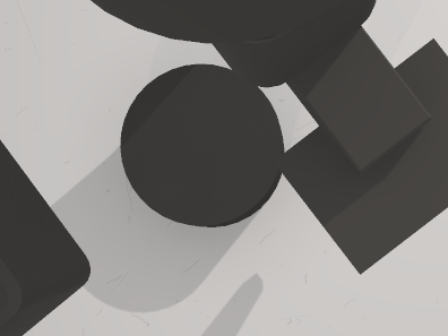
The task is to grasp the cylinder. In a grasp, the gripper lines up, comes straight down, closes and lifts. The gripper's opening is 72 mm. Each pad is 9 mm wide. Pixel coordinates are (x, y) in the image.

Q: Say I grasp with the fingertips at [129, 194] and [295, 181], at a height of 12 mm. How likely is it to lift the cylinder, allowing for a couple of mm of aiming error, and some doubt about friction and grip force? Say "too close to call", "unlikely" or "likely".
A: likely
